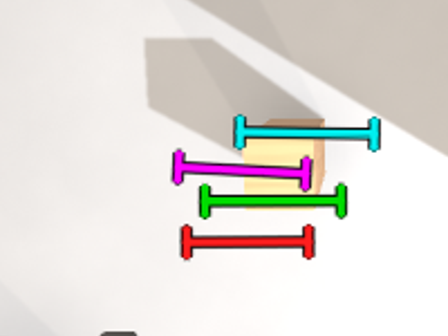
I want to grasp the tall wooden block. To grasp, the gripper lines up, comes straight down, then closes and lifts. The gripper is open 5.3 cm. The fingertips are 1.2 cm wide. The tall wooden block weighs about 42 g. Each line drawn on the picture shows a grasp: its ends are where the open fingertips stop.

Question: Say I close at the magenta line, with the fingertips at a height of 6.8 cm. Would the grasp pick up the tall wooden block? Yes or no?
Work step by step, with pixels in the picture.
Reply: Open fingertips: [178, 167] and [305, 173]
Way in: a finger hits the tall wooden block at [314, 166].
Answer: No
